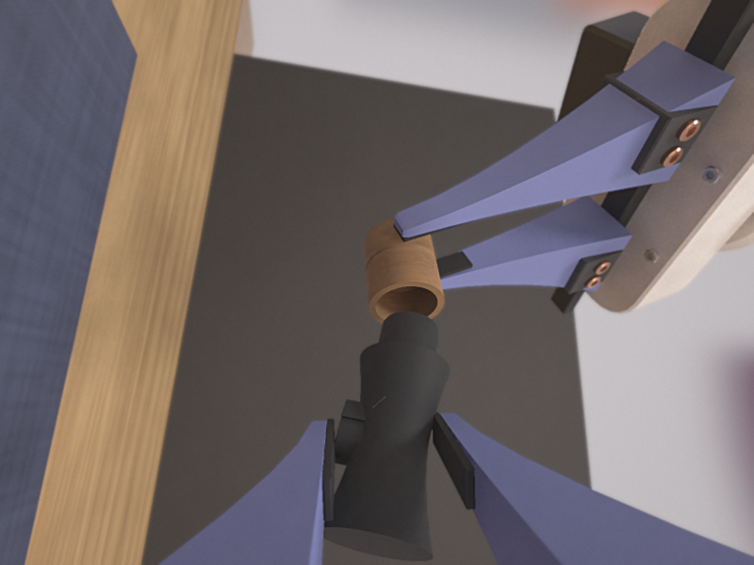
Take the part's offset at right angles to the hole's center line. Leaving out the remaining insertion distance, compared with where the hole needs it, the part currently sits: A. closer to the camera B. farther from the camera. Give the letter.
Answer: A
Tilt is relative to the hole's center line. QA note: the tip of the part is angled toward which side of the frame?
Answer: Right
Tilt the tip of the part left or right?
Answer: Left
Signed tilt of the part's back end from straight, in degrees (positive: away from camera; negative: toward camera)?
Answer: -3°
